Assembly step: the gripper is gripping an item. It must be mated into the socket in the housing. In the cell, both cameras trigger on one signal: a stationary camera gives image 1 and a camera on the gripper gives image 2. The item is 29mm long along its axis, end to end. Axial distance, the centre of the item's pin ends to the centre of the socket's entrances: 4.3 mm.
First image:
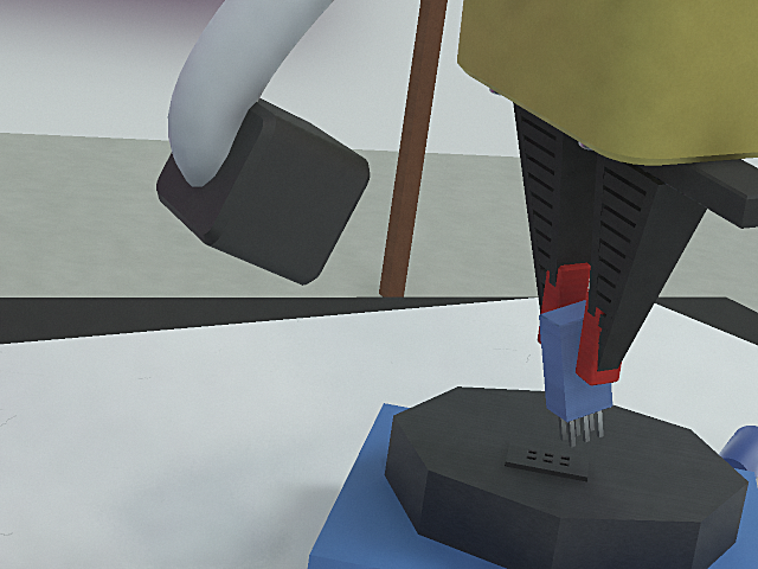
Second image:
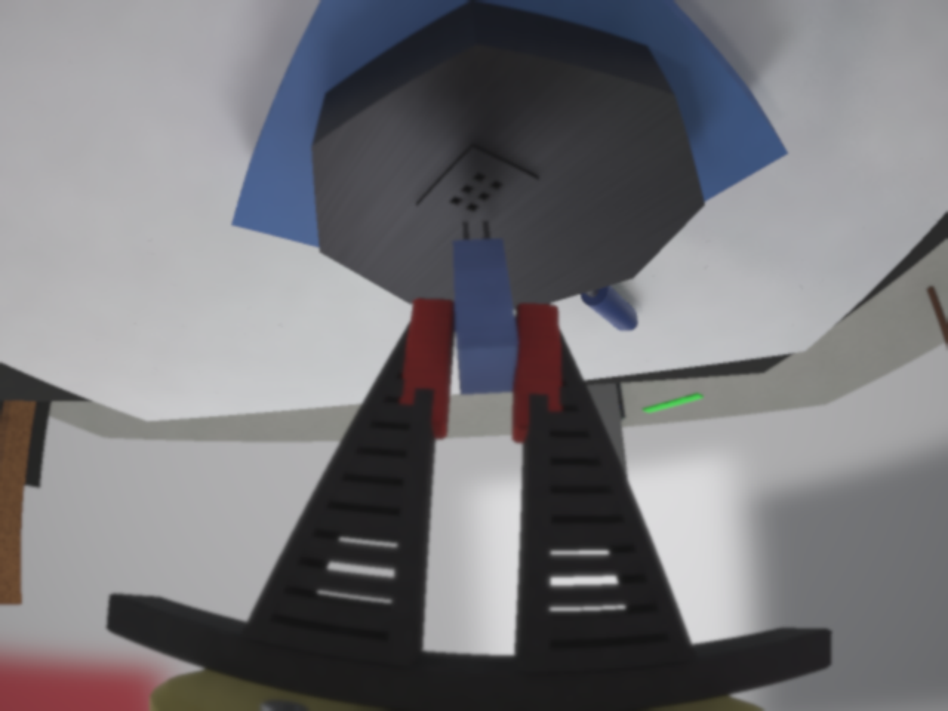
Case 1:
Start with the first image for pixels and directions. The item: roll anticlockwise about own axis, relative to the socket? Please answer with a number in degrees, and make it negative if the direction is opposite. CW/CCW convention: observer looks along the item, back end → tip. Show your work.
Across its tip, its midline runs from (565, 443) to (597, 432)
Matched to the socket, that would run from (562, 438) to (600, 437)
So it's rolled about 35° anticlockwise
Answer: 35
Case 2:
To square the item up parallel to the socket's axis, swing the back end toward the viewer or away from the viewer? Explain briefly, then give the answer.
If it were straight, the item would be seen about 70° from end-on
It's seen about 61° from end-on
Its back end leans 70 - 61 = 9° toward the viewer, so its tip points away from the viewer
Answer: Away
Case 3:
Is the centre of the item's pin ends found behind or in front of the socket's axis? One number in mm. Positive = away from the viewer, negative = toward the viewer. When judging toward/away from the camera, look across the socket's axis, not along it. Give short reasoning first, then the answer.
The first image: tip at (581, 437), socket at (548, 457)
The second image: tip at (475, 238), socket at (476, 193)
Let g be the gap along the axis, d the offset away from the first image's camera, and s the offset to the right in the first image
s ≈ 6.2 mm
In the first image it looks 5.5 mm out along the axis: 0.94 g + 0.35 d = 5.5
In the second image it looks -0.6 mm across the axis (right is positive): 0.77 d - 0.64 s = -0.6
Solving: g = 4.2 mm, d = 4.4 mm
Answer: 4.4
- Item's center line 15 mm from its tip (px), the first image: (577, 374)
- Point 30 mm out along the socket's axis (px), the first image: (572, 324)
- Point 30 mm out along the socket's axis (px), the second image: (487, 356)
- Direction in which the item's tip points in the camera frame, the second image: [-0.06, -0.80, 0.60]
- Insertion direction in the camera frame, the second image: [-0.05, -0.93, 0.36]
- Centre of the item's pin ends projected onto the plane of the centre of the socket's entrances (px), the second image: (474, 220)
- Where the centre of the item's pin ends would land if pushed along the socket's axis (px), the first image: (578, 456)
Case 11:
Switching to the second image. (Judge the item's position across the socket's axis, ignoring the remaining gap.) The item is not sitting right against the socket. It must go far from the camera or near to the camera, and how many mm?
Near to the camera, by 7.5 mm.
